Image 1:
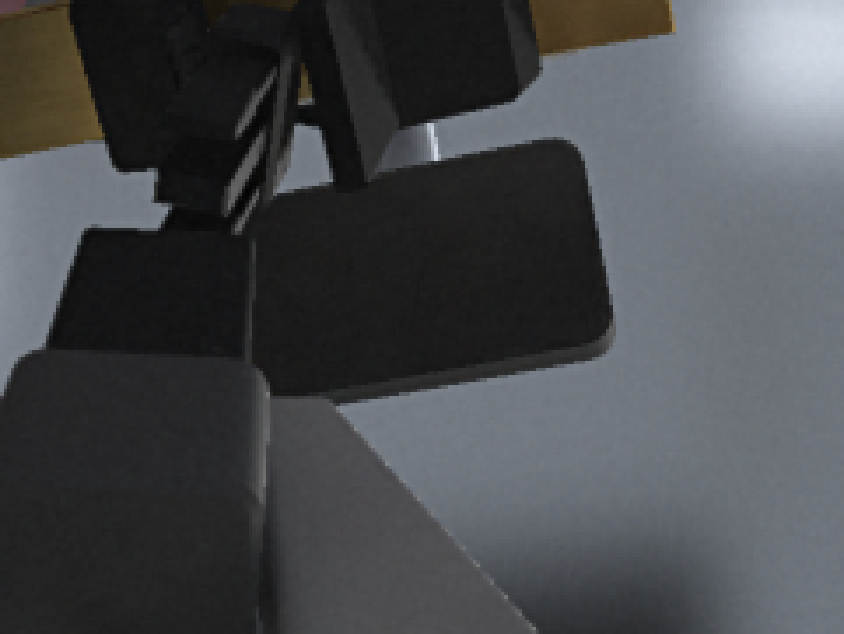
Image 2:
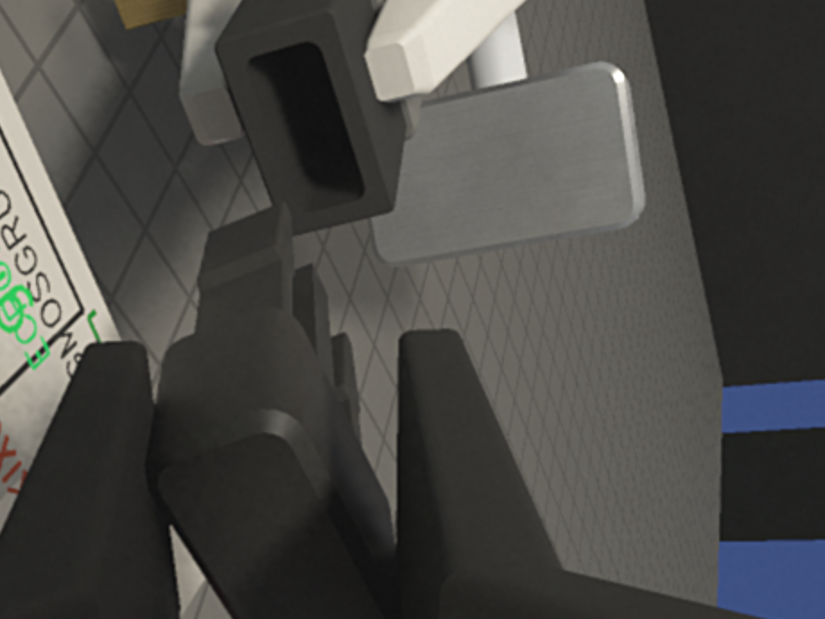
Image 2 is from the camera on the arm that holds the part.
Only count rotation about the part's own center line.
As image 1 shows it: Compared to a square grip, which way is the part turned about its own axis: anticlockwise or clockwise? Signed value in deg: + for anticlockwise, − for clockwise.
-21
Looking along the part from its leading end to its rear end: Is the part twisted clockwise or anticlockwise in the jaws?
clockwise
